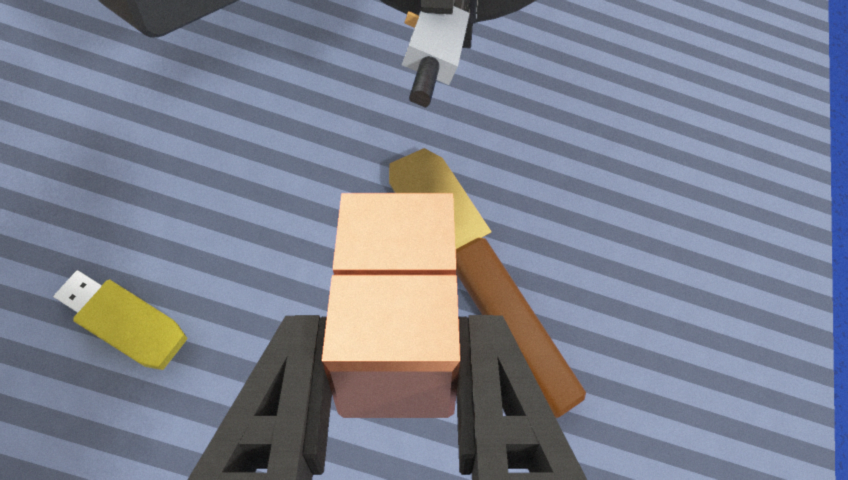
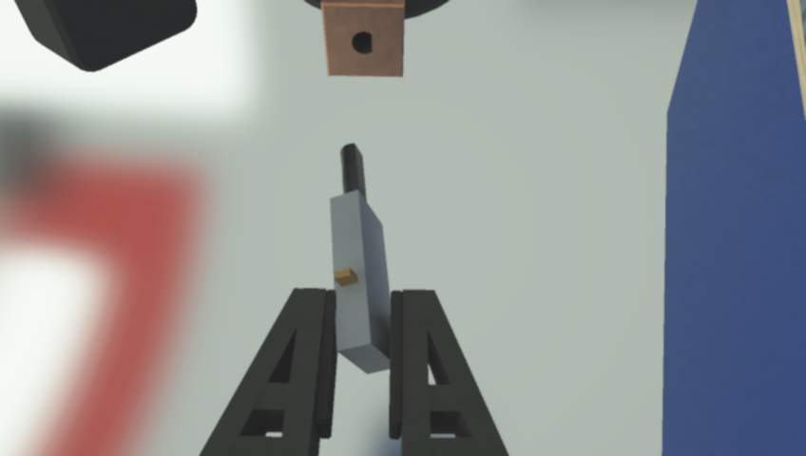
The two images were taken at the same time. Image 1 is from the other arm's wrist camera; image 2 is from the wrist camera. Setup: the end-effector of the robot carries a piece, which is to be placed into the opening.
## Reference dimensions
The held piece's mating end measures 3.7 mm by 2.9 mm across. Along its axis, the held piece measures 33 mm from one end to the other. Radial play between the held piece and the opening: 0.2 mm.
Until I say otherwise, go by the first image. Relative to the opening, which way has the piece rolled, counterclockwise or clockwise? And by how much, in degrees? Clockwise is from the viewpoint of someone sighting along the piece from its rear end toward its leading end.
counterclockwise, 20 degrees
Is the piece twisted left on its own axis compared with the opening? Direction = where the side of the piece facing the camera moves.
no
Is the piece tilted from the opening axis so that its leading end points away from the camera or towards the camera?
towards
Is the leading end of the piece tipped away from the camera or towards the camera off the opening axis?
towards
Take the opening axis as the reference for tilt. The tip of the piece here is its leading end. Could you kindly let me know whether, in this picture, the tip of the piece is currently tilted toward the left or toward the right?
The tip is tilted toward the left.
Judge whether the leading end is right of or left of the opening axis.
right
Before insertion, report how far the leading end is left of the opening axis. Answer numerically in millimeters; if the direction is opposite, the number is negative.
-3
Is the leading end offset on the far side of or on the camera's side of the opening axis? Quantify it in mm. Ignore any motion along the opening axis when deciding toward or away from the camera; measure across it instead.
camera's side, 1 mm
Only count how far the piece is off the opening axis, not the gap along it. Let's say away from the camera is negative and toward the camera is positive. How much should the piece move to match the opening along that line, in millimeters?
-1 mm
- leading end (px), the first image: [419, 99]
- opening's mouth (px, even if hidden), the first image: [399, 226]
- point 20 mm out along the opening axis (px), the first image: [402, 129]
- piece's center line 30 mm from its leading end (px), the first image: [442, 19]
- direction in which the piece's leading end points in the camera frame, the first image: [-0.15, 0.70, -0.69]
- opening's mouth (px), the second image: [364, 43]
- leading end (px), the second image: [352, 151]
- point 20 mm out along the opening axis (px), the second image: [358, 109]
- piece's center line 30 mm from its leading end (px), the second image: [367, 336]
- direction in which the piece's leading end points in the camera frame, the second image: [-0.11, -0.83, 0.55]
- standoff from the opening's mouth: 27 mm
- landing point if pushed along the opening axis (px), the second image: [361, 56]
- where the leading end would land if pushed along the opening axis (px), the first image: [418, 223]
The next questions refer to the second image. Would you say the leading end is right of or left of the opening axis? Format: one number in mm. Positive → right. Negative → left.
0
